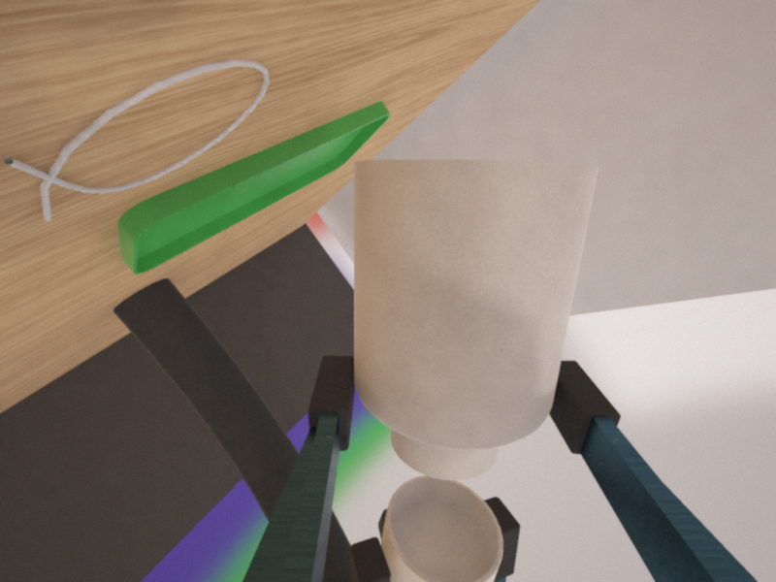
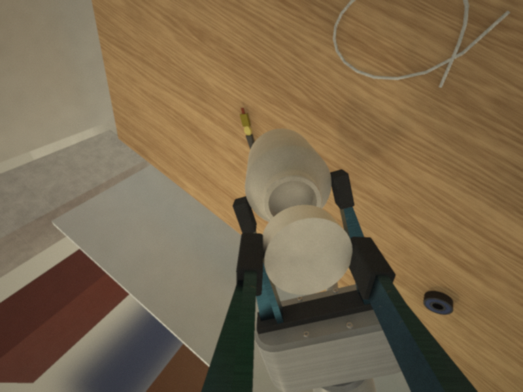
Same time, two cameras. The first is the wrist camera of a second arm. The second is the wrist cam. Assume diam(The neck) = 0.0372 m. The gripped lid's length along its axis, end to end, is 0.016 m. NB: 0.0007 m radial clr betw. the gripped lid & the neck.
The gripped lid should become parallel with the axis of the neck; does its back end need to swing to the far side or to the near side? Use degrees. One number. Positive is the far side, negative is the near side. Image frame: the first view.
-1.9
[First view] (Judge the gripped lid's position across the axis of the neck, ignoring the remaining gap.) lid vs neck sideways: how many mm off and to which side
3.0 mm, right
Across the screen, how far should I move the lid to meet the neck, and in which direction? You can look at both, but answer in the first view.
3.0 mm to the left
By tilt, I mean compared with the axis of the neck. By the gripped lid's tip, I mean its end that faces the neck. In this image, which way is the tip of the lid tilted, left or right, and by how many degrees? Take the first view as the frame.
Right, 6.6 degrees
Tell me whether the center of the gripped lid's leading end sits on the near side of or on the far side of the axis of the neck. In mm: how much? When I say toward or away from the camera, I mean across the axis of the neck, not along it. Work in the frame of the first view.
6.2 mm to the near side
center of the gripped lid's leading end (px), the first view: (444, 523)
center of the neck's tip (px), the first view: (443, 439)
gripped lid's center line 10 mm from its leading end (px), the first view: (438, 542)
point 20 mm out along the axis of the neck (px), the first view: (439, 484)
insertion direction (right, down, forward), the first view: [0.03, -0.95, -0.30]
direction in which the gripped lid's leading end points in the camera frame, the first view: [0.13, -0.93, -0.35]
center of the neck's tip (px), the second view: (292, 203)
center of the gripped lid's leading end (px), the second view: (300, 241)
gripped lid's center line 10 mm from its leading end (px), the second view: (305, 251)
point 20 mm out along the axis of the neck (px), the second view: (297, 219)
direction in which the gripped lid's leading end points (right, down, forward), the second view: [-0.10, -0.34, 0.94]
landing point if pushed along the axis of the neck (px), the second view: (292, 213)
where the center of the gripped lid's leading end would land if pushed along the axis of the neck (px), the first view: (451, 453)
